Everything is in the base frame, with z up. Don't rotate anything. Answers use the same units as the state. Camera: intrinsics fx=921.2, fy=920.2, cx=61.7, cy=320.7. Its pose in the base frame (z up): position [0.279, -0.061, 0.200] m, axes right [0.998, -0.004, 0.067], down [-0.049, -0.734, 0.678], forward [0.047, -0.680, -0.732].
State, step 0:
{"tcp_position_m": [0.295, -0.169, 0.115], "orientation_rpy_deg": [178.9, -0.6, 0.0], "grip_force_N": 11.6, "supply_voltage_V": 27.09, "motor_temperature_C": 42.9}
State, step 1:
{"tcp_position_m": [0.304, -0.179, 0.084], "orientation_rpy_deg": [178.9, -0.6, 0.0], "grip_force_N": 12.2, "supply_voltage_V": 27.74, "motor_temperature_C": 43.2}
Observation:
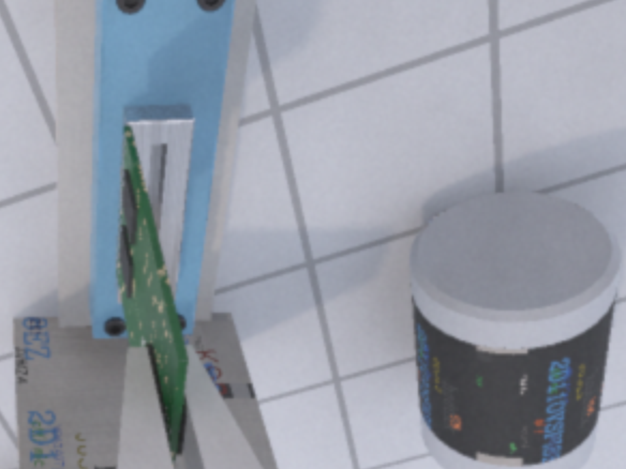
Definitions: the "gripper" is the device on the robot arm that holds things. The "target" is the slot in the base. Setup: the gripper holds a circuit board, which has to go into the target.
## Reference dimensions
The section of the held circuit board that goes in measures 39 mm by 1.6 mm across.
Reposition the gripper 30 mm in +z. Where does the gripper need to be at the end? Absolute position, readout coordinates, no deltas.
[0.304, -0.179, 0.114]
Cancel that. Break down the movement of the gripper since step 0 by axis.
[0.009, -0.010, -0.031]
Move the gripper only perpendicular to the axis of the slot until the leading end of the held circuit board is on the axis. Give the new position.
[0.313, -0.191, 0.084]
